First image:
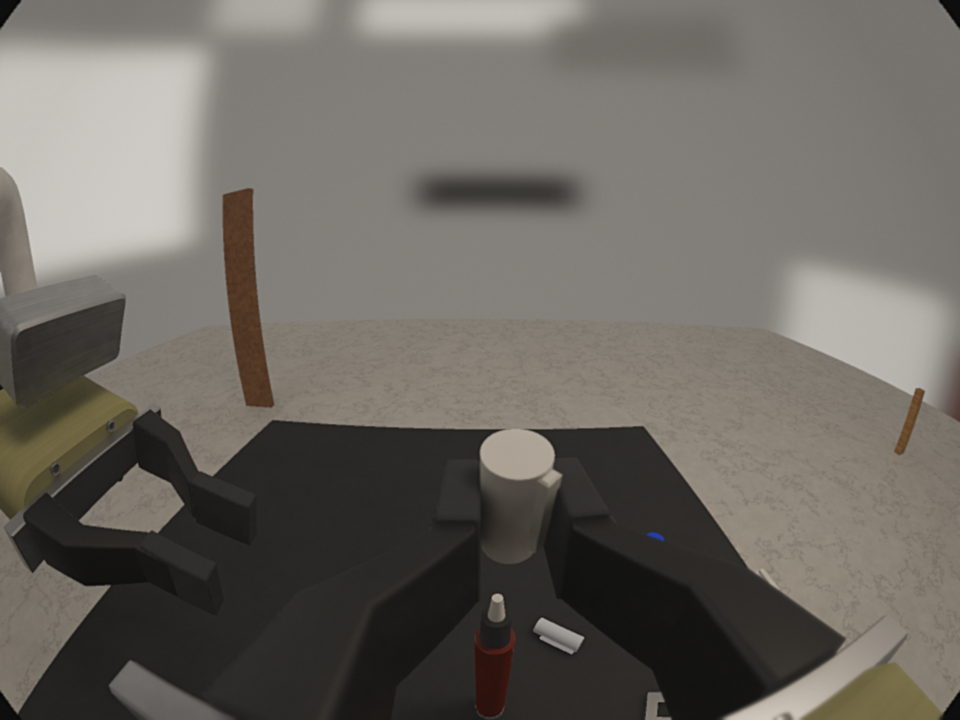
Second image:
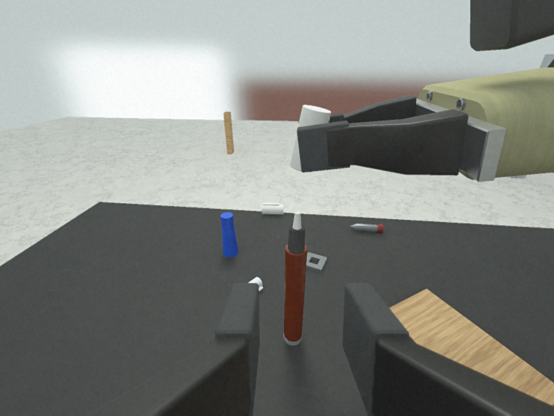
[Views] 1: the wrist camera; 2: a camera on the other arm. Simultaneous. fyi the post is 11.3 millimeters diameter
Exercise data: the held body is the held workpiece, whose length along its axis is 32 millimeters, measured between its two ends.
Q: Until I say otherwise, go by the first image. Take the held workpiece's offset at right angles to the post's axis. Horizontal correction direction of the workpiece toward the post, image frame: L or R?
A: L
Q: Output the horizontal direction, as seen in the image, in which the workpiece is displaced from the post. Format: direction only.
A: right
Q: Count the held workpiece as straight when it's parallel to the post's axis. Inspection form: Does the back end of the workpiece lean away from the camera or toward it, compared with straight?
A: The back end leans 11° toward the camera.
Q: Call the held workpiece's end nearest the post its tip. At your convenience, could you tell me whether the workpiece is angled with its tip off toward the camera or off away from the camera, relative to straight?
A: Away
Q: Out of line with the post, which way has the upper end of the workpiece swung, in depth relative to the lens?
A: Toward the lens
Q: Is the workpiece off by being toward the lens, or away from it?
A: Toward the lens, 1 mm.
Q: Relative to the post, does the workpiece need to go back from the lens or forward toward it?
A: Back from the lens, 1 mm.
